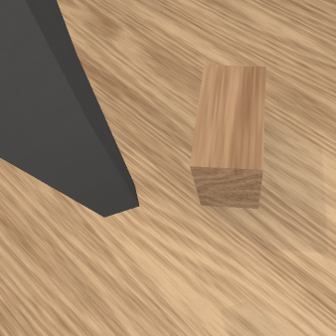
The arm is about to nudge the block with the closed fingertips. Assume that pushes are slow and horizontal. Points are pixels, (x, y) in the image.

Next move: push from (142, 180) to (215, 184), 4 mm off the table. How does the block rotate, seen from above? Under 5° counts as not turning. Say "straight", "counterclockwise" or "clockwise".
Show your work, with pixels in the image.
In the image, it goes mostly right.
The center of mass is at (232, 139). Projected to the push's height, it's at (232, 156).
The push's line passes below the center of mass.
Pushing right, below the center of mass, turns it counterclockwise.
Answer: counterclockwise
